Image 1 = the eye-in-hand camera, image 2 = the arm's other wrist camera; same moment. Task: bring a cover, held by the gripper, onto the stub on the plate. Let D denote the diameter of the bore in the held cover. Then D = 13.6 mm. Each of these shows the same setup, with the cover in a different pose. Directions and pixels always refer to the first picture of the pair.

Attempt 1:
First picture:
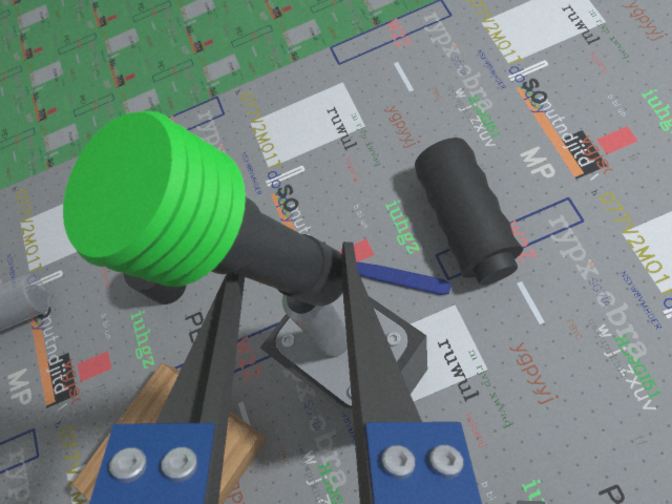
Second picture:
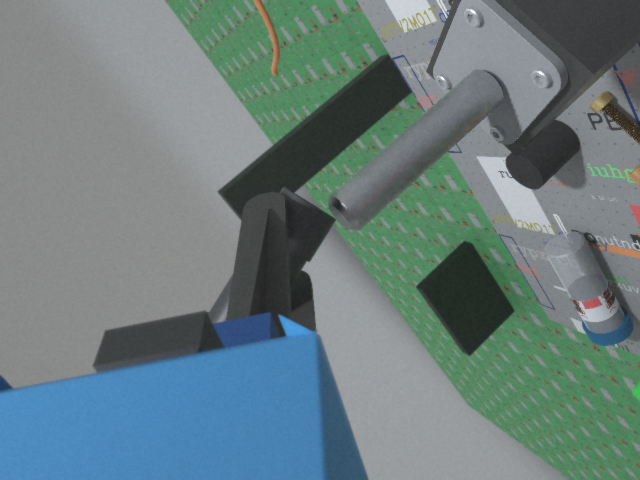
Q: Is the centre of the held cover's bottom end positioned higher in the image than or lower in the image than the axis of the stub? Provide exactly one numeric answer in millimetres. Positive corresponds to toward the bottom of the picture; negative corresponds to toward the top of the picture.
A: -5

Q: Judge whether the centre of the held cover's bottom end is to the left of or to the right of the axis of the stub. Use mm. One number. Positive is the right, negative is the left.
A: +7

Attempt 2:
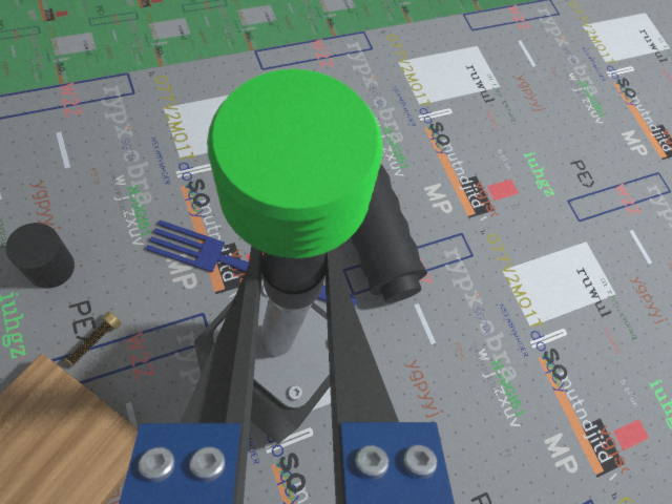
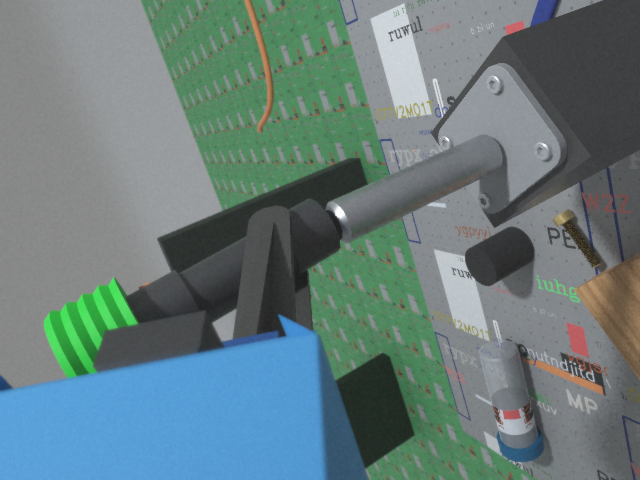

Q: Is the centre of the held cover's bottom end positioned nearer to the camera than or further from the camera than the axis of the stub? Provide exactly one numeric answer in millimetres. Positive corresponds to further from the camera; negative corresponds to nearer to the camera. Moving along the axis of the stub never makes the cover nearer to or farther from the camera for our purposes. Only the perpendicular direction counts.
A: +2

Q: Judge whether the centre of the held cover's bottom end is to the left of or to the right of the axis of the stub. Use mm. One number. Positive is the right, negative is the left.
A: -1

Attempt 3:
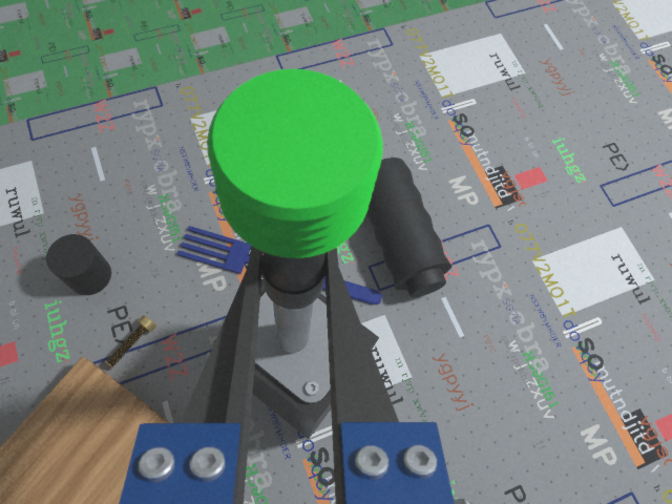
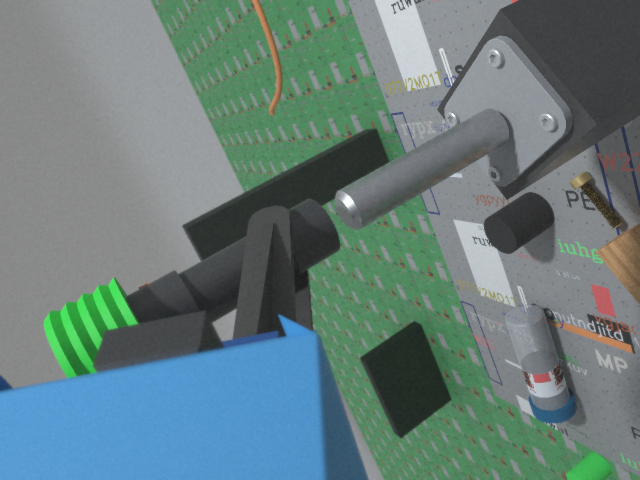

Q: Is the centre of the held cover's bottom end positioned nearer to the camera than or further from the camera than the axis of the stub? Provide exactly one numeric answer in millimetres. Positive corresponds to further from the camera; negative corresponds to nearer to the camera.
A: 0

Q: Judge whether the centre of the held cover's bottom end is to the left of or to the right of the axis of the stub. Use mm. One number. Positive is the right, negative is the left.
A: 0

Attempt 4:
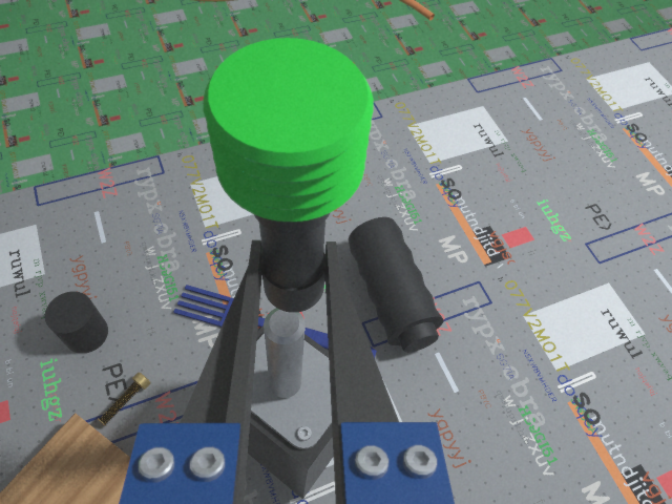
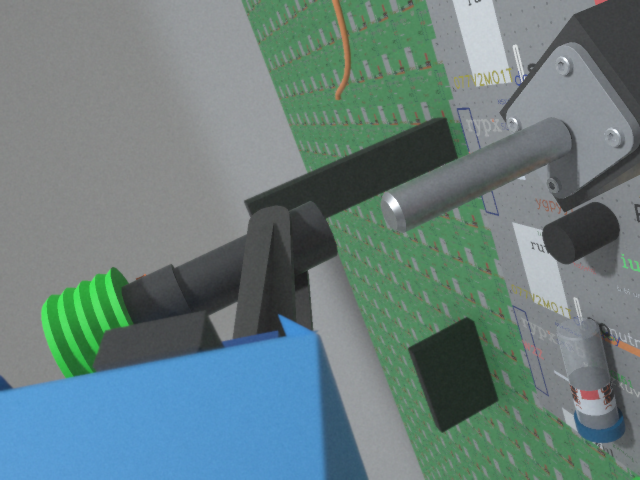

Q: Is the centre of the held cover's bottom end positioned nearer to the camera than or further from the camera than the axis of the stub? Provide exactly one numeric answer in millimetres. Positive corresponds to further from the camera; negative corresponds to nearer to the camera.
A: +3

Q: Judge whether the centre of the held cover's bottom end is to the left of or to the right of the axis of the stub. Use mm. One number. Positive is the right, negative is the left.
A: +3

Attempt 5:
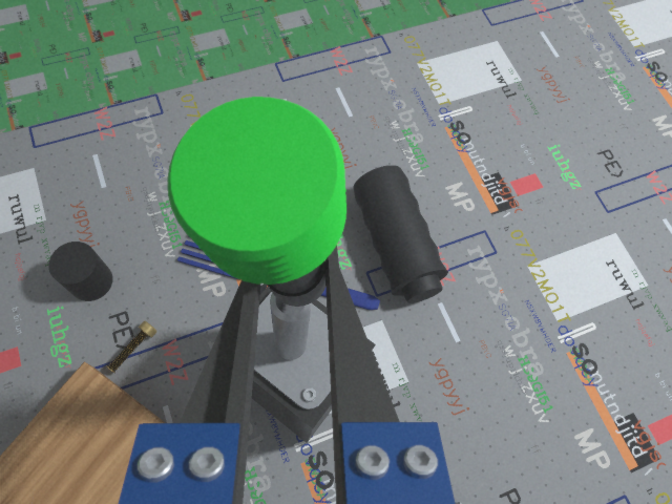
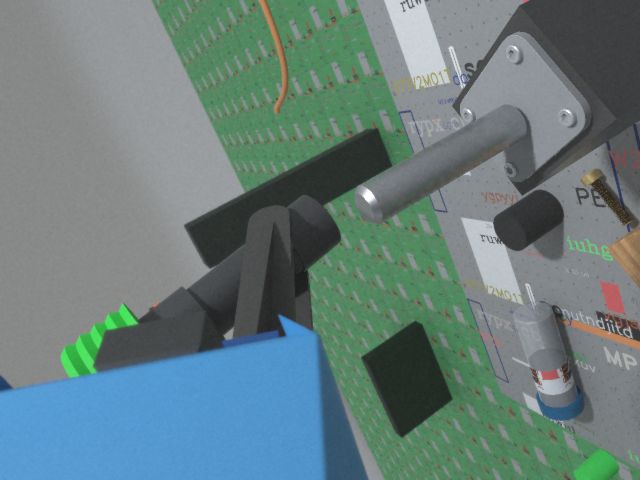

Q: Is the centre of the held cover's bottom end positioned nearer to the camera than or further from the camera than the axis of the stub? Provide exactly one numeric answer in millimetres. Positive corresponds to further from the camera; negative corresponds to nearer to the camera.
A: +3

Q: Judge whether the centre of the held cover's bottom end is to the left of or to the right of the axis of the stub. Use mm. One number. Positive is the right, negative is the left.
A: +2

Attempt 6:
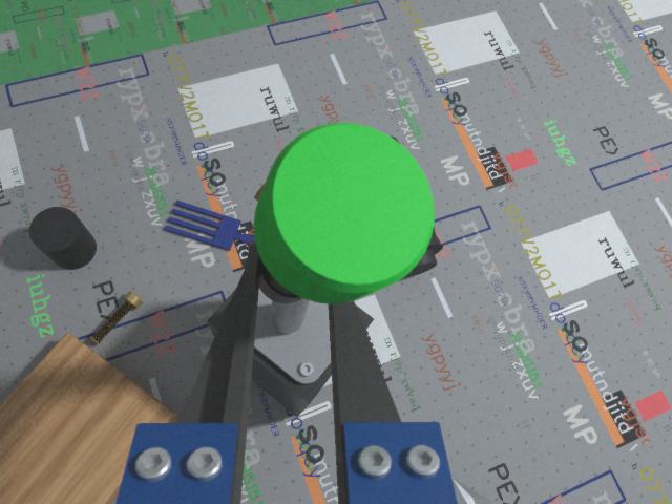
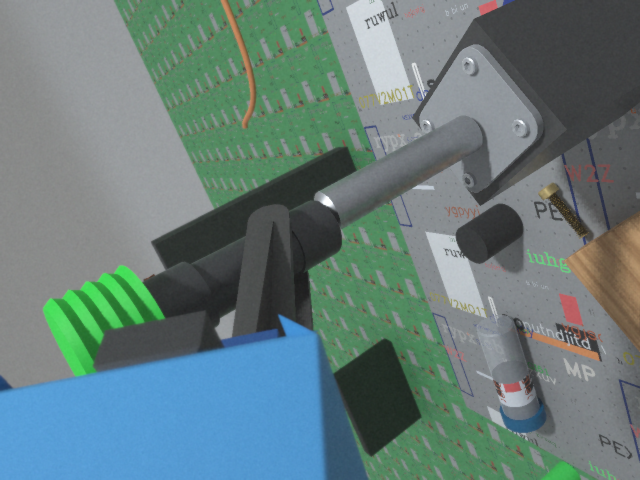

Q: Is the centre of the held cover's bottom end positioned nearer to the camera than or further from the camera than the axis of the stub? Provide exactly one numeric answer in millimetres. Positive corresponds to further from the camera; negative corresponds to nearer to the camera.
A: -2

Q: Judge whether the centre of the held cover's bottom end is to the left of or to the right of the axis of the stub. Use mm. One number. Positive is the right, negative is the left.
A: -3
